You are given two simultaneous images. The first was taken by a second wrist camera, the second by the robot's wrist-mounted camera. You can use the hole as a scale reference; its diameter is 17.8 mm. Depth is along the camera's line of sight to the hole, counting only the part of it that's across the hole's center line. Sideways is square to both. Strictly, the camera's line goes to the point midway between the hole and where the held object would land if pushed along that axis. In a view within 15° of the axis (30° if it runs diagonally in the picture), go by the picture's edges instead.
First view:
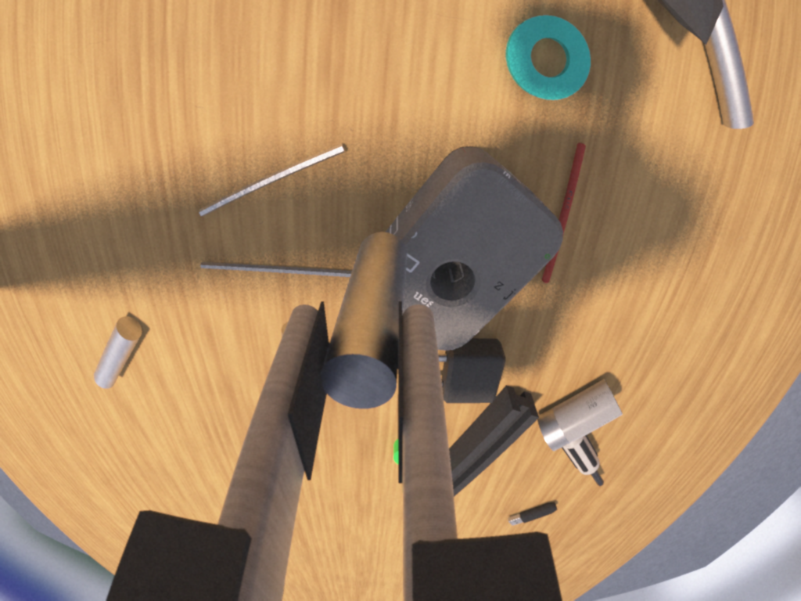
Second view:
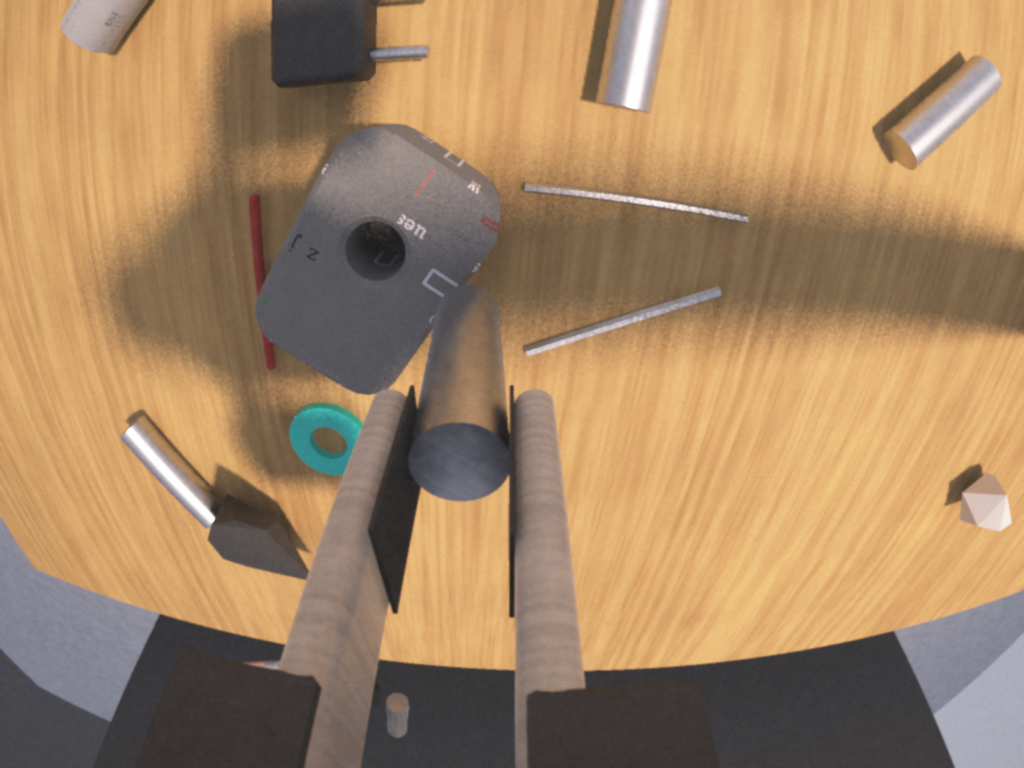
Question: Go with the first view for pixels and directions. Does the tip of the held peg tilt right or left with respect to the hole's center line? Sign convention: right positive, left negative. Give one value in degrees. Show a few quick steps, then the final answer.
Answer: Tip at (383, 254)
50 mm back along its center line: (365, 344)
If it were straight, that would be at (375, 344)
The difference has a component of 10.2 px left
At about 4.02 px/mm, that's 10.2 / 4.02 = 2.5 mm
Its rear end leans asin(2.5 / 50) = 3° that way, so its tip points right
Answer: 3

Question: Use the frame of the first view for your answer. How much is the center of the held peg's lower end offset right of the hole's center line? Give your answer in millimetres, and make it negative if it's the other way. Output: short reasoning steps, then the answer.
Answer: Tip at (383, 254), hole at (453, 284)
Gap along the axis ≈ 6.8 mm
Pushed straight in, it lands at (383, 246)
Its miss has a component of 66.1 px left
Scale that way ≈ 2.66 px/mm
Offset = 66.1 / 2.66 = 24.8 mm
Answer: -24.8

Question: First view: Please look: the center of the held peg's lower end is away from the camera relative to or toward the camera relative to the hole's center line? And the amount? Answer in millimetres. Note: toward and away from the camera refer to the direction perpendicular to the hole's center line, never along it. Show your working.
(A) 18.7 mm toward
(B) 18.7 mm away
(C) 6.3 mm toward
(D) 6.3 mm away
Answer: The first view: tip at (383, 254), hole at (453, 284)
The second view: tip at (468, 313), hole at (373, 253)
Let g be the gap along the axis, d the offset away from the first view's camera, and s the offset to the right in the first view
s ≈ -24.9 mm
In the first view it looks -15.6 mm out along the axis: 0.52 g + 0.85 d + 0.13 s = -15.6
In the second view it looks -4.6 mm out along the axis: 0.37 g - 0.58 d + 0.72 s = -4.6
Solving: g = 6.7 mm, d = -18.7 mm
Answer: A
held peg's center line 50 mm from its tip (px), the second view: (461, 418)
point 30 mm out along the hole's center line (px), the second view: (341, 291)
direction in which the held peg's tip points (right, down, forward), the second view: [-0.05, -0.51, 0.86]
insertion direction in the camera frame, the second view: [0.00, -0.51, 0.86]
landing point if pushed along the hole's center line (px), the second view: (470, 304)
